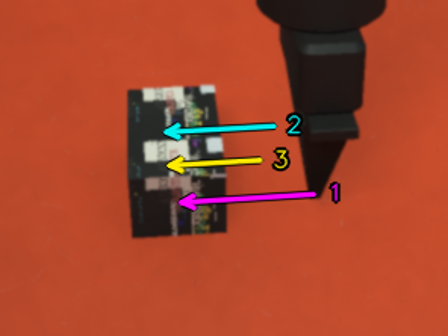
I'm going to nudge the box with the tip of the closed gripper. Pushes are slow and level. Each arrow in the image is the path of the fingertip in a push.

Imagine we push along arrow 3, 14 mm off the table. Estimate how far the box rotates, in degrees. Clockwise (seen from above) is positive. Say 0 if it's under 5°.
0
